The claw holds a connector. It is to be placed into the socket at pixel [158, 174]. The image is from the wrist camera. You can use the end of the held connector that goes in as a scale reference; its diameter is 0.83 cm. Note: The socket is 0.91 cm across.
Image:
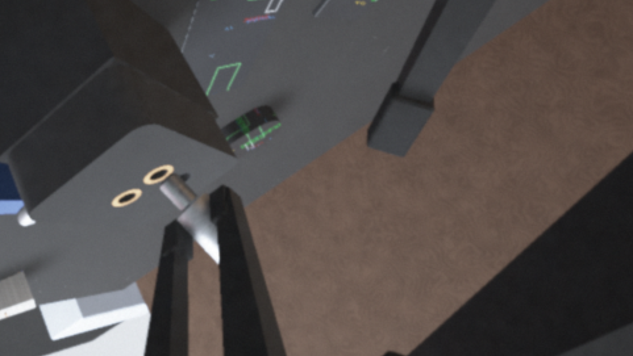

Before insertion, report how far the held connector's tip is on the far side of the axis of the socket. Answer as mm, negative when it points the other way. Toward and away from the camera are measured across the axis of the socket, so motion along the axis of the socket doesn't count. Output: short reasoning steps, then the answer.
Leading end at (165, 178), socket at (158, 174)
Gap along the axis ≈ 13.8 mm
Pushed straight in, it lands at (150, 148)
Its miss has a component of 27.2 px closer to the camera
Scale that way ≈ 1.02 px/mm
Offset = 27.2 / 1.02 = 26.7 mm
So: -26.7
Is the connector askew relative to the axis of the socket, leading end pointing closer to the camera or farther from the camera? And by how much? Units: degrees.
closer, 15 deg
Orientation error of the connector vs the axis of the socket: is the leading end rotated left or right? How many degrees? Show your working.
Leading end at (165, 178)
20 mm back along its center line: (203, 217)
If it were straight, that would be at (189, 225)
The difference has a component of 15.9 px right
At about 2.77 px/mm, that's 15.9 / 2.77 = 5.7 mm
Its back end leans asin(5.7 / 20) = 17° that way, so its leading end points left
So: left, 17 deg
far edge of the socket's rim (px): (160, 178)
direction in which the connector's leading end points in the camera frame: [-0.69, -0.72, 0.05]
